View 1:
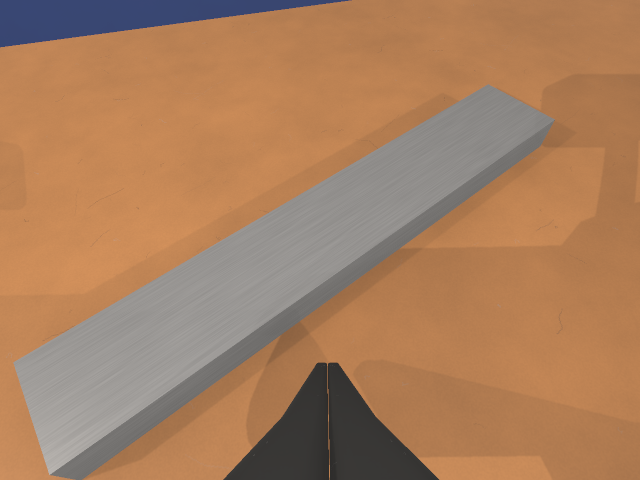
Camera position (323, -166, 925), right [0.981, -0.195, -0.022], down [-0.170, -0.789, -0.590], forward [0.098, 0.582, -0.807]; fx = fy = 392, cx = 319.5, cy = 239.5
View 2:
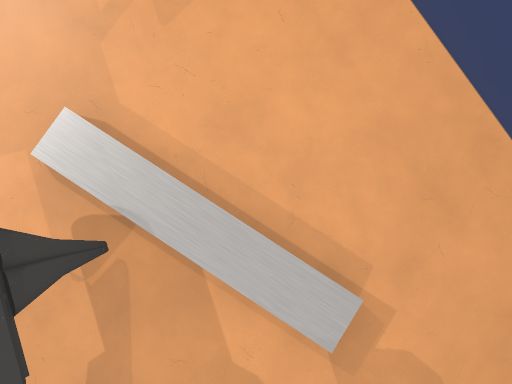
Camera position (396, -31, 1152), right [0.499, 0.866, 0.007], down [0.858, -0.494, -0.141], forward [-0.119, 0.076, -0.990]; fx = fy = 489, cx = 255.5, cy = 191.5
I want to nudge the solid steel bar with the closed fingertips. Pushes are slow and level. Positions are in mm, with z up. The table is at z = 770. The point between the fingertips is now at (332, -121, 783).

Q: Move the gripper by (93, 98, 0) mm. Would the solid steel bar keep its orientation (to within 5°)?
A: No.

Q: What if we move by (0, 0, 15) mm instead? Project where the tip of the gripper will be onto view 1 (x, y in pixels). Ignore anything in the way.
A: (327, 353)
